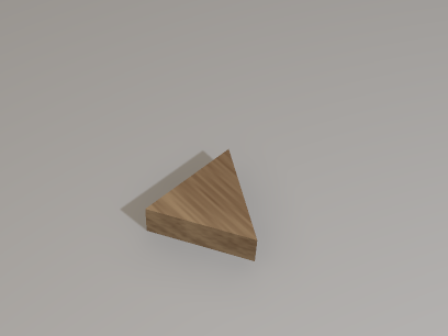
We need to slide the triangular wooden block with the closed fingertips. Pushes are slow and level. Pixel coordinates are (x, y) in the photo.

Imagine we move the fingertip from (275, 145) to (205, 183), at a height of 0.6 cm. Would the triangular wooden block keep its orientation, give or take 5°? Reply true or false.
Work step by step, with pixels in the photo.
In the photo, it goes mostly left.
The center of mass is at (209, 209). Projected to the push's height, it's at (209, 214).
The push's line passes above the center of mass.
Pushing left, above the center of mass, turns it counterclockwise.
Answer: false
